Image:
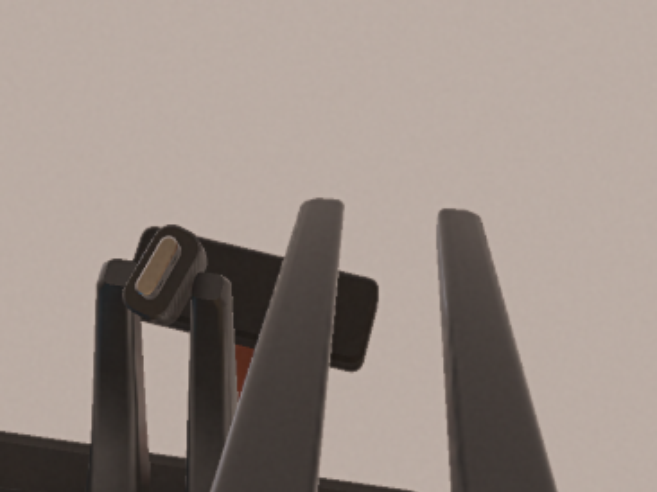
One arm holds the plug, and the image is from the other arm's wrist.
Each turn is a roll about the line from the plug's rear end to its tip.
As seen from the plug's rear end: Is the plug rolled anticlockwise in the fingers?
Yes
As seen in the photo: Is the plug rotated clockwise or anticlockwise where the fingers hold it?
Clockwise
